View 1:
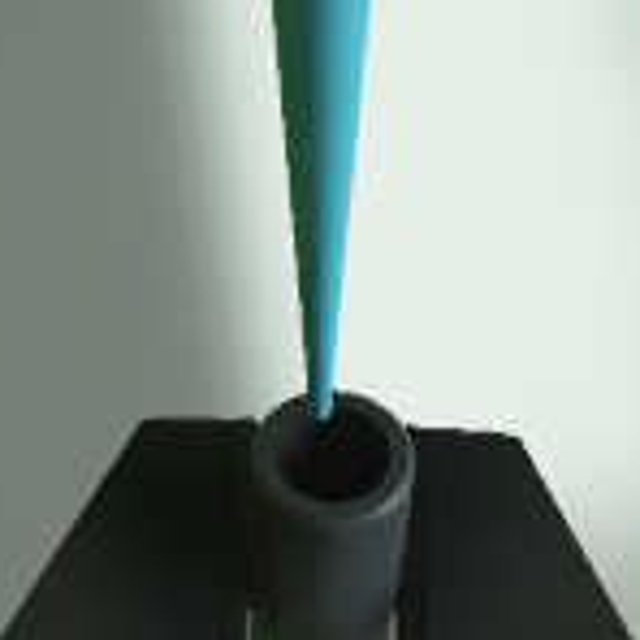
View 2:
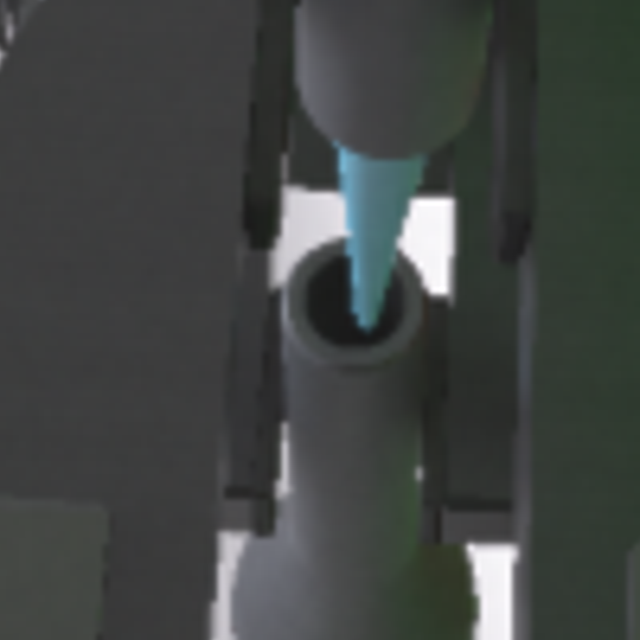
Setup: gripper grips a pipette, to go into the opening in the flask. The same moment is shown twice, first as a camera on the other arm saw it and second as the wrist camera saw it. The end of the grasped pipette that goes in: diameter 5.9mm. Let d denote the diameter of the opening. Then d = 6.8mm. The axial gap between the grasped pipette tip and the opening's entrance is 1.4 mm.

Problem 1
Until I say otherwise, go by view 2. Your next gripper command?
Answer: Tilt the pipette's tail end 8 deg further from the camera, pivoting on its tip. Shift the pipette 0.8 mm to the left and 1.9 mm further from the camera. Then slide it straight in.
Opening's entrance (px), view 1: (332, 453)
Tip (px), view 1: (319, 412)
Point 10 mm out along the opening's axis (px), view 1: (339, 351)
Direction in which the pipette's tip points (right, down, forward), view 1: [0.01, 0.73, 0.68]
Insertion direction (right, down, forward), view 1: [-0.01, 0.63, 0.78]
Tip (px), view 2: (366, 319)
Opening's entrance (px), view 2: (354, 301)
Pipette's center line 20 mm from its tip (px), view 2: (376, 209)
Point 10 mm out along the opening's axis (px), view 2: (355, 228)
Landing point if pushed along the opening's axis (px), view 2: (366, 328)
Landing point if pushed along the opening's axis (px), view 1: (318, 426)
